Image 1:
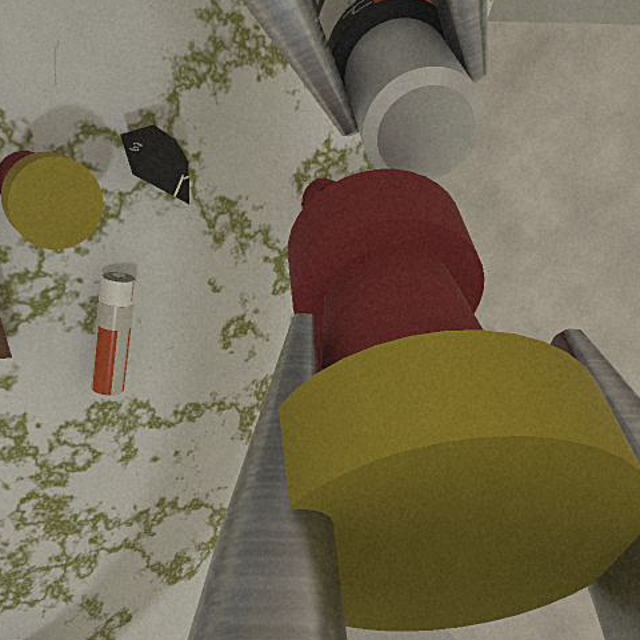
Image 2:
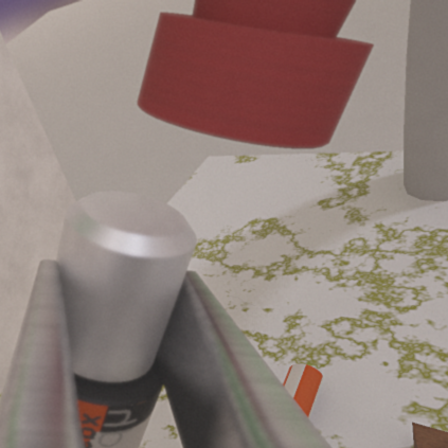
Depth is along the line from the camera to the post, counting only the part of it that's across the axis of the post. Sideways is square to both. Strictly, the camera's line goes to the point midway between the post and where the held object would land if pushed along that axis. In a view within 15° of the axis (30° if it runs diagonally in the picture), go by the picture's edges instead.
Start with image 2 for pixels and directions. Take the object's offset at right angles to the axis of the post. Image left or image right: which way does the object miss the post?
Image right
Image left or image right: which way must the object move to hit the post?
Image left
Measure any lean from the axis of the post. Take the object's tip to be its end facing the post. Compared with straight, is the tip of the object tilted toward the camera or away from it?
The tip is tilted 2° toward the camera.
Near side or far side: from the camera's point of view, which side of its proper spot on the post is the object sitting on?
Far side
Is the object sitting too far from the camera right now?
Yes
